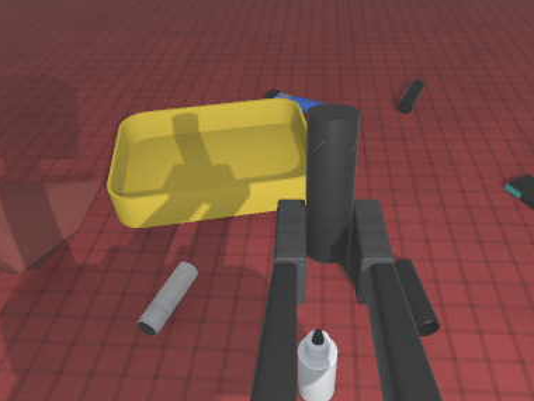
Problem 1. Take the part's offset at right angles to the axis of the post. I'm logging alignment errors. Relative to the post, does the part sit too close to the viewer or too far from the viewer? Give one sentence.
It sits too close to the viewer.
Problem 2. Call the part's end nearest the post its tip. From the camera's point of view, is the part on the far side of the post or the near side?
The near side
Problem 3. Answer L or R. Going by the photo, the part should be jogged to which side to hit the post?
L
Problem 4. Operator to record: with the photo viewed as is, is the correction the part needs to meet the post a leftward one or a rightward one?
Leftward
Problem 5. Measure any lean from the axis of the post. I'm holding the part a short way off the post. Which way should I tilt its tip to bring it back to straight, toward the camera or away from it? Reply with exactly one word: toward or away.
away
